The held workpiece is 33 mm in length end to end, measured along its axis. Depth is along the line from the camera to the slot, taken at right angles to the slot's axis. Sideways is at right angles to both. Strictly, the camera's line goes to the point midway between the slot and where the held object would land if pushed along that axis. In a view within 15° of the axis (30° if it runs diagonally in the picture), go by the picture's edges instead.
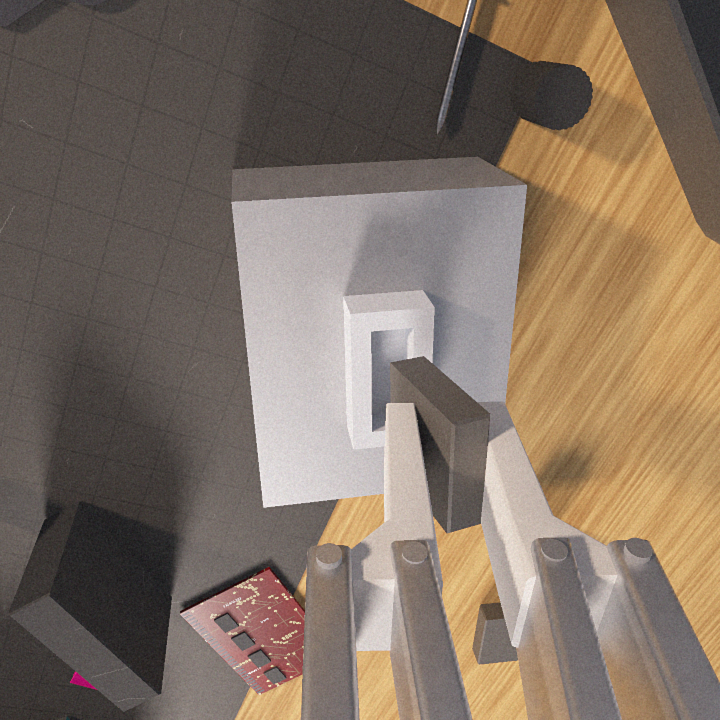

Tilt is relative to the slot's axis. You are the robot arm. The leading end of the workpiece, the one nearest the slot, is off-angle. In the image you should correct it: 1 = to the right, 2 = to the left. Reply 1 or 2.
1
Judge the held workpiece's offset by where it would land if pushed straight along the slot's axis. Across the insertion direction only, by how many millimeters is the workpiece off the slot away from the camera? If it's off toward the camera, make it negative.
+2.3 mm
